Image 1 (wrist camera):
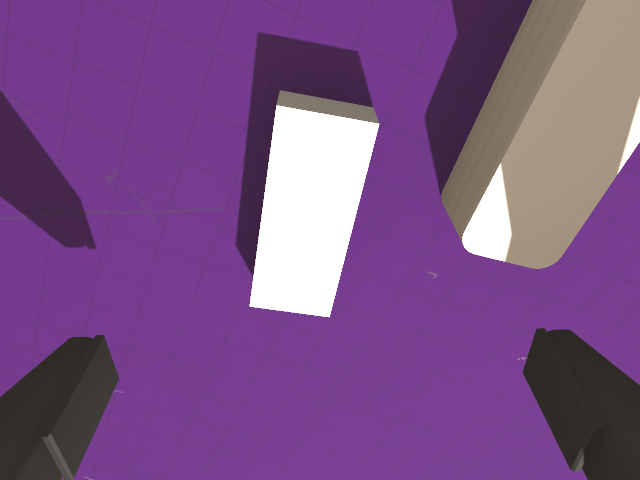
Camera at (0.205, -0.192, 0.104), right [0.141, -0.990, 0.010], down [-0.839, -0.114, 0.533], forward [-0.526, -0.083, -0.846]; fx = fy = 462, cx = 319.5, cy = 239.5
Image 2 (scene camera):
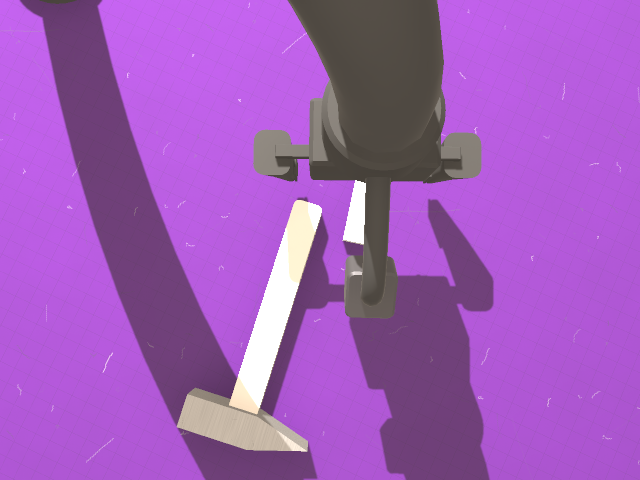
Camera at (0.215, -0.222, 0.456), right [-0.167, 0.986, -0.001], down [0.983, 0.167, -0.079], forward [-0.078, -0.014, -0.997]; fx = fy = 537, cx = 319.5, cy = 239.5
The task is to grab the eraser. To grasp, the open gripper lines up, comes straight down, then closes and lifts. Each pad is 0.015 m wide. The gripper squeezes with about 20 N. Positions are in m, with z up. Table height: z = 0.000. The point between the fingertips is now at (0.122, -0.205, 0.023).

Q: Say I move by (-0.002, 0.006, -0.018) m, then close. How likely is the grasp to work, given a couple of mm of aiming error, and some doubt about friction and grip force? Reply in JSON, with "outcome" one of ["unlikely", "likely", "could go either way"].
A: {"outcome": "could go either way"}

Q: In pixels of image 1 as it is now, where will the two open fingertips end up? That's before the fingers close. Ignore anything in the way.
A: (113, 312) and (478, 307)

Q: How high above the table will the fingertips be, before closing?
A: 0.005 m

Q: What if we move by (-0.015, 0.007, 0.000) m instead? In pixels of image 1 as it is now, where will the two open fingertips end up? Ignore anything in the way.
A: (91, 395) and (481, 389)
